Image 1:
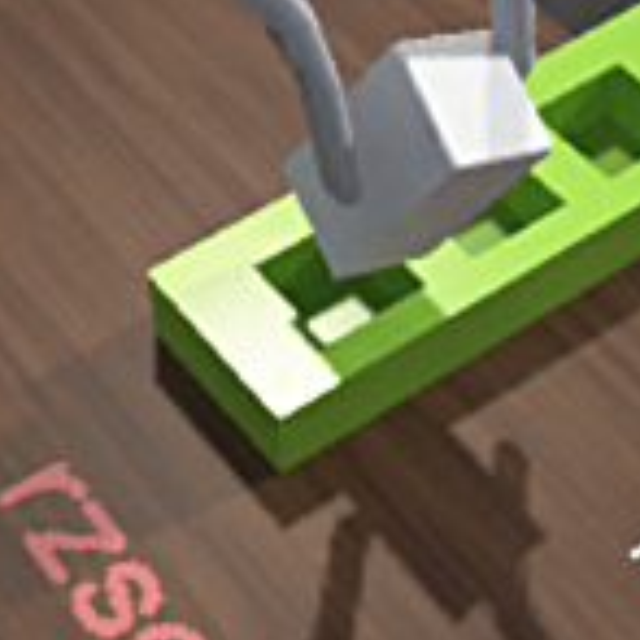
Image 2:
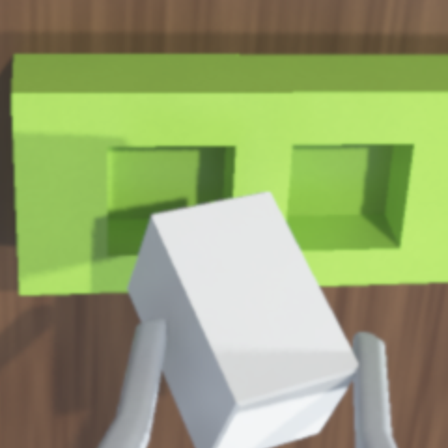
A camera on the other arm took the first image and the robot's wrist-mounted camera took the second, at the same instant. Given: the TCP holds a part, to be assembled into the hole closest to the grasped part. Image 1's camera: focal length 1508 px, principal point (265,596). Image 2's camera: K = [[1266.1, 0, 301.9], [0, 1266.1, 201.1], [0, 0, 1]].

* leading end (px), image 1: (354,213)
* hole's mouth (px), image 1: (339,275)
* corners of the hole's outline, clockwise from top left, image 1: (251,266), (351,210), (428,285), (326,344)
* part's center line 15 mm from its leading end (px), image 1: (424,146)
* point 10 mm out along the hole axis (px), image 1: (340,218)
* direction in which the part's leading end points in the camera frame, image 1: [-0.47, 0.29, 0.83]
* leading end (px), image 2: (196,238)
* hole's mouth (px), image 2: (170,201)
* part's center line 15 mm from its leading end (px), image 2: (245,343)
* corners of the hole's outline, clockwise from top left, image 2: (107,146), (236,145), (230,253), (107,256)
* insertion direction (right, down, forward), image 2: [-0.17, -0.50, 0.85]
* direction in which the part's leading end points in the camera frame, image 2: [-0.41, -0.79, 0.46]
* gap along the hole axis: 9.2 mm
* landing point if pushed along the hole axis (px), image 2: (189,199)
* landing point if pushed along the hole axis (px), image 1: (353,266)
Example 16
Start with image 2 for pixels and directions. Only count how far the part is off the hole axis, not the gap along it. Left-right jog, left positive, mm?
2.3 mm
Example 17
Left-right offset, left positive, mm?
-2.3 mm
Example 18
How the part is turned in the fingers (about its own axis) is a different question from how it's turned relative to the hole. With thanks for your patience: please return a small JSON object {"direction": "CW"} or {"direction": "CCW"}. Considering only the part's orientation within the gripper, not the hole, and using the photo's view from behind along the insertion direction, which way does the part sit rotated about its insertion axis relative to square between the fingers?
{"direction": "CW"}
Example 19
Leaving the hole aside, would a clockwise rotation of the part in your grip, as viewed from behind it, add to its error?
Yes
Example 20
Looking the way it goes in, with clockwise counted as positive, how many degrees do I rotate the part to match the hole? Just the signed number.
-5
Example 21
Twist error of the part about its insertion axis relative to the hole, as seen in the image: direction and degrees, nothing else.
clockwise 5°
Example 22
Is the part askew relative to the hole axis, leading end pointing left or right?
left
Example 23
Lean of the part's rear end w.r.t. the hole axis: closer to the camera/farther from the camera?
farther
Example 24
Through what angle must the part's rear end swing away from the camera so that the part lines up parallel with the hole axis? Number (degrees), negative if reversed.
-29
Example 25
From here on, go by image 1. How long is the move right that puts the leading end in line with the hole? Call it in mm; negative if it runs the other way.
-1.7
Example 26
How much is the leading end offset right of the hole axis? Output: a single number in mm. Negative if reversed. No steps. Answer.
1.7
